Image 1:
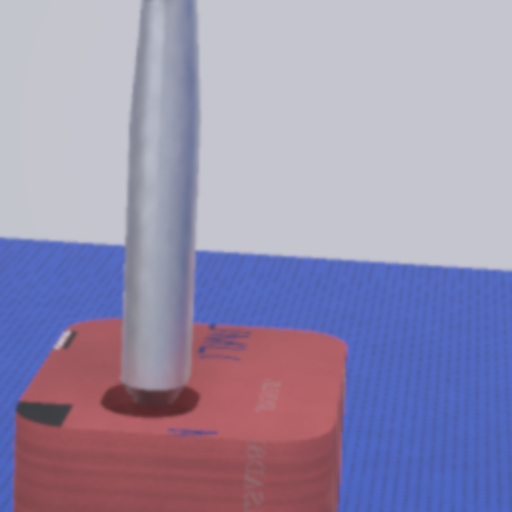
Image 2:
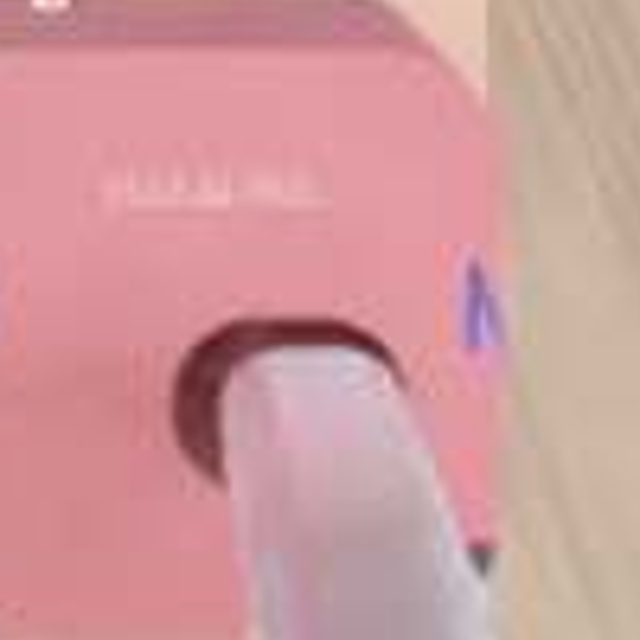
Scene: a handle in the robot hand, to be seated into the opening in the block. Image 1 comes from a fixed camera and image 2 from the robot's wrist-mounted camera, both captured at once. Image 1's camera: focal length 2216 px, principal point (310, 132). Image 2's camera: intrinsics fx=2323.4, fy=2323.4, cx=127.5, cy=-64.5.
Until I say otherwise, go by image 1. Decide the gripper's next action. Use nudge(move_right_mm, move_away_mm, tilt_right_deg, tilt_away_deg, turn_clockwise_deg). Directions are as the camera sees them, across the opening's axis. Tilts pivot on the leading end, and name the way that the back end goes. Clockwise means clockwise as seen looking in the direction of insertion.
nudge(-0.8, 1.7, 0, 0, 0)
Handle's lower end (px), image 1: (155, 397)
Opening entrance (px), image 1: (150, 399)
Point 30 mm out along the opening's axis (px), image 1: (156, 234)
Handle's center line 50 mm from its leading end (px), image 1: (165, 119)
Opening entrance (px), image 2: (289, 406)
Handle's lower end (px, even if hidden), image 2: (307, 399)
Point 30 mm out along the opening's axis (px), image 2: (315, 521)
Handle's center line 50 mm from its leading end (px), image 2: (367, 613)
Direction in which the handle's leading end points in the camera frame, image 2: [-0.01, -0.10, 0.99]
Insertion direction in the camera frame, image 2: [0.00, -0.10, 0.99]
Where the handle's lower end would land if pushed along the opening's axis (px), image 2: (306, 396)
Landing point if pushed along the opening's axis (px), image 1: (155, 402)
